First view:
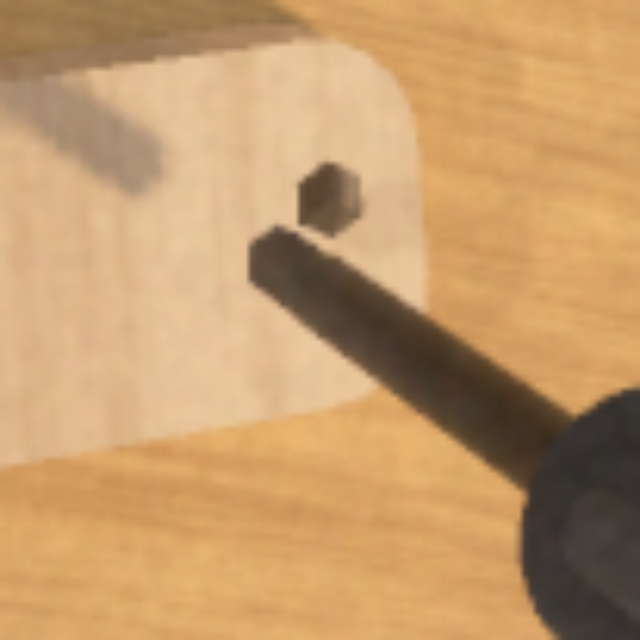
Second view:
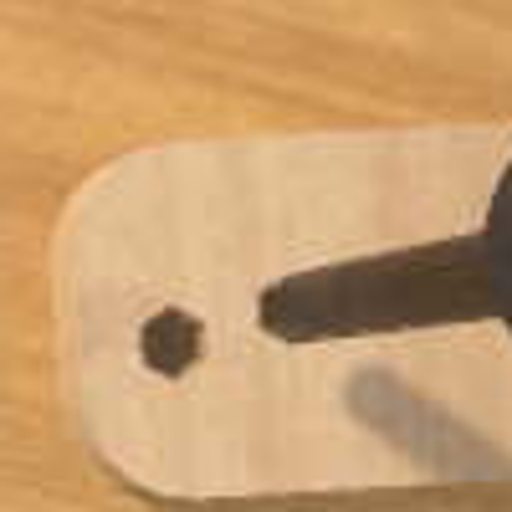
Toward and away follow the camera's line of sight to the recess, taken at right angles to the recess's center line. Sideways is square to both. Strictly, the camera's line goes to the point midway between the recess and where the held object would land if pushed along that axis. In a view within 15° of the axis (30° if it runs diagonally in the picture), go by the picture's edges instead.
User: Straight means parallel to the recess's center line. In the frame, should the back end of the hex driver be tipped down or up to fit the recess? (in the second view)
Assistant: down

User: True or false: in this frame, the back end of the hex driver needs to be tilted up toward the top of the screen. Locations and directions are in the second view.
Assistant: False

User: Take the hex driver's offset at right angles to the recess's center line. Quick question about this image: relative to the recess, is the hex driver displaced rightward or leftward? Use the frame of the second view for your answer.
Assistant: It's displaced rightward.

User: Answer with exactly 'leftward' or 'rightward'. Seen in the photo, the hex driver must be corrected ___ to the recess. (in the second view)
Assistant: leftward

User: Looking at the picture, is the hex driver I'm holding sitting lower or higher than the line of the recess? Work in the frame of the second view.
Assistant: higher

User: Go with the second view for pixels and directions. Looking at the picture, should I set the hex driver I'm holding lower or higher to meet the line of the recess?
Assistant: lower
